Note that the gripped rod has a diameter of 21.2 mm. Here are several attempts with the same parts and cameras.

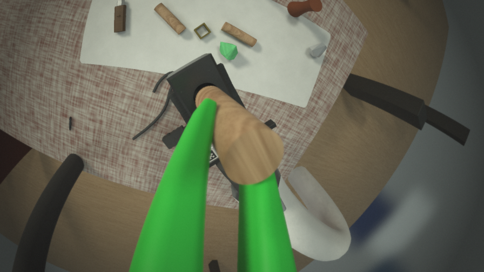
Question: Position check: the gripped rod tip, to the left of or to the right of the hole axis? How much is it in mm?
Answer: 0.1 mm left
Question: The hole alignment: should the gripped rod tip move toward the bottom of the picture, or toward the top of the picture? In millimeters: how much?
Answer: 0.0 mm
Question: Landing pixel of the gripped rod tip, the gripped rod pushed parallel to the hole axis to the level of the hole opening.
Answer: [206, 96]

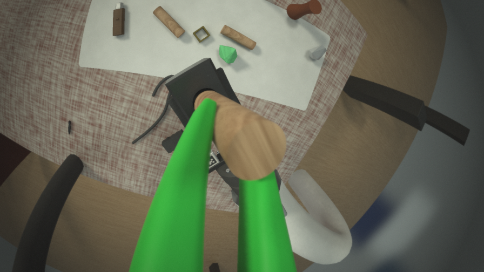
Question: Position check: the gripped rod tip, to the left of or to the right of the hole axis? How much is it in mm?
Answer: 0.0 mm
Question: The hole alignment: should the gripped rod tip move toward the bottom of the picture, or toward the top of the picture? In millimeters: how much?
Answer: 0.0 mm
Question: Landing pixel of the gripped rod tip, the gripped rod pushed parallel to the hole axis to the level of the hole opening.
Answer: [206, 101]

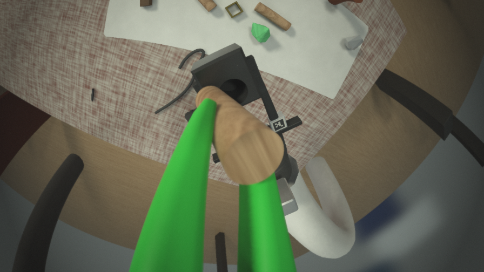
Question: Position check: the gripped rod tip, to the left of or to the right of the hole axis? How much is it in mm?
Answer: 17.4 mm left
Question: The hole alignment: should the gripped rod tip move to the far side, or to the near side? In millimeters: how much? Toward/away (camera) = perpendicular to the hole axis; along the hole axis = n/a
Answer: 0.1 mm to the near side
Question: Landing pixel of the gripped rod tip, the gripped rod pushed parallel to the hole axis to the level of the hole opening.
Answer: [210, 98]

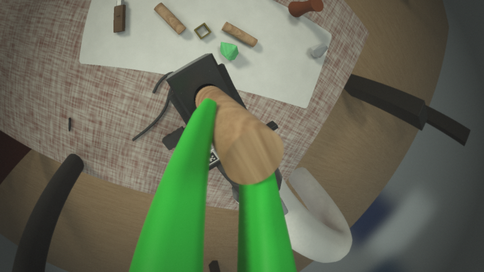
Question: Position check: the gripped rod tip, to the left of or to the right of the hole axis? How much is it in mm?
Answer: 0.0 mm
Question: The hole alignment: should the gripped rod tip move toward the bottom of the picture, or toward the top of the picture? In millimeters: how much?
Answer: 0.0 mm
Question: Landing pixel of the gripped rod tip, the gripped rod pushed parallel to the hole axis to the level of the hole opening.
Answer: [207, 97]
